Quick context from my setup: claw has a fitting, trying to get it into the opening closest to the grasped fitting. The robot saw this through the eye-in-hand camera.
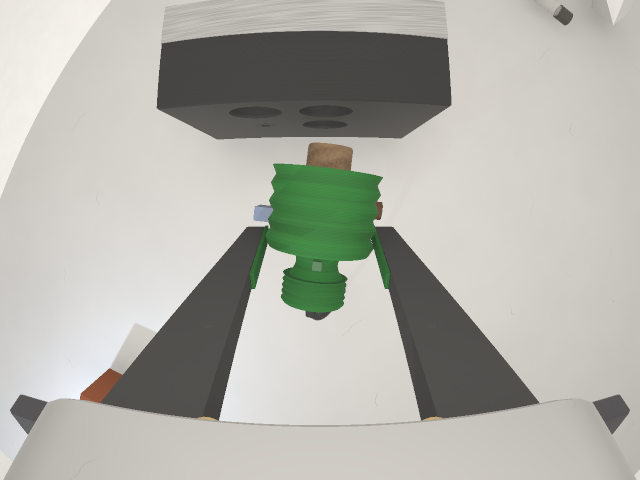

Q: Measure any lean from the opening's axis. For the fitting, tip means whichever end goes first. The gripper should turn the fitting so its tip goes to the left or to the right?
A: So the tip goes to the left.

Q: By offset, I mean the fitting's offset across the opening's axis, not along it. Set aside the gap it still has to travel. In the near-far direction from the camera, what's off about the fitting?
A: It's too far from the camera.

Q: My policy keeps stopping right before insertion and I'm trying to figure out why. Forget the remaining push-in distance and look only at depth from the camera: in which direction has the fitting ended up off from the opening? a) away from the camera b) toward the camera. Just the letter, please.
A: a

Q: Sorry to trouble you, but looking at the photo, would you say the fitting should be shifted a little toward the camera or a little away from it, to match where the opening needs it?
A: toward

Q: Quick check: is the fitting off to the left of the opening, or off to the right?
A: It's off to the right.
